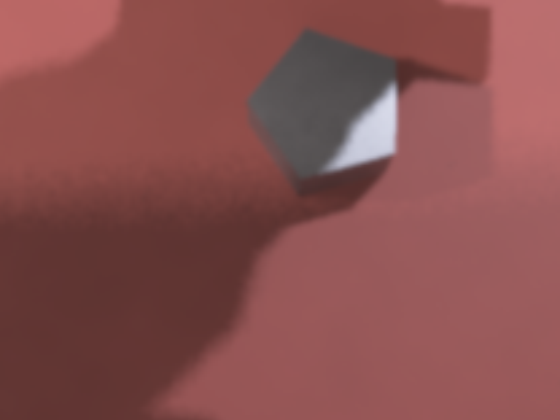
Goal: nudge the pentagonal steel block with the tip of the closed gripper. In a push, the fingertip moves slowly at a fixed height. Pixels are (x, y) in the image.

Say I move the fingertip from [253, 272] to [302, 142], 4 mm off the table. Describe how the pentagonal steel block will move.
It slides along with almost no turn.
